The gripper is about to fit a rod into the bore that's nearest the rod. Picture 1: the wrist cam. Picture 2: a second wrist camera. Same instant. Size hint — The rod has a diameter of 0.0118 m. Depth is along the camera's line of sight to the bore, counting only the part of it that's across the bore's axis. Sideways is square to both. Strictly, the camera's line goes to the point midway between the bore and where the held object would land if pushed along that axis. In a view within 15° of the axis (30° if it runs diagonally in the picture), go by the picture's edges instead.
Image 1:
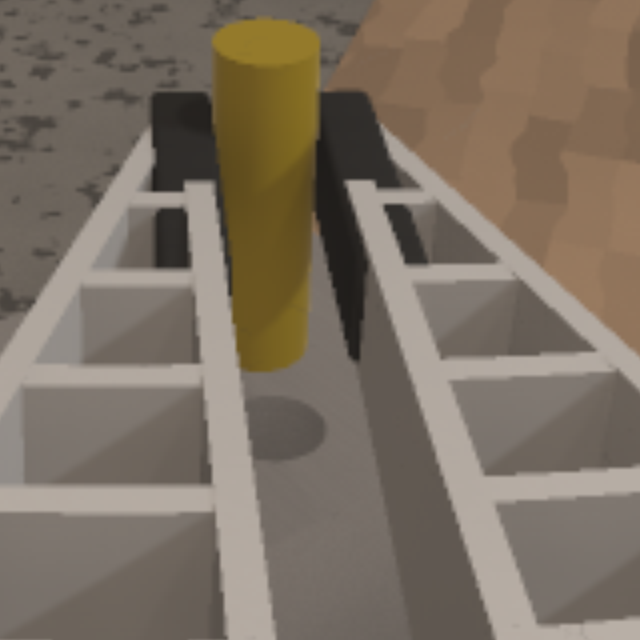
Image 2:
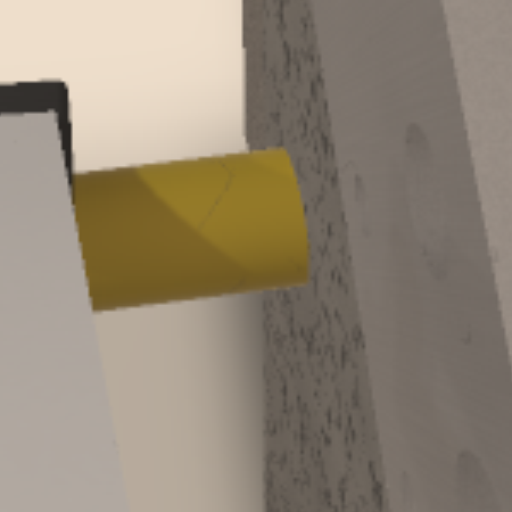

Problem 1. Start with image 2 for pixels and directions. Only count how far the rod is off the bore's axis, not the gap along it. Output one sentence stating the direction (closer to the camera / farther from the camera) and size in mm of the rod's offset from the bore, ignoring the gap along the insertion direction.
The rod is 3.3 mm farther from the camera.

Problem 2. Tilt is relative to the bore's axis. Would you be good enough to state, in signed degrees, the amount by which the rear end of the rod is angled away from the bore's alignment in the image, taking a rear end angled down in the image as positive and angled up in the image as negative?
+2°

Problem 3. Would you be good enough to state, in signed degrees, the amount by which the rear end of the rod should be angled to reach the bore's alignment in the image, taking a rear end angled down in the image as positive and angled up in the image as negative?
-2°
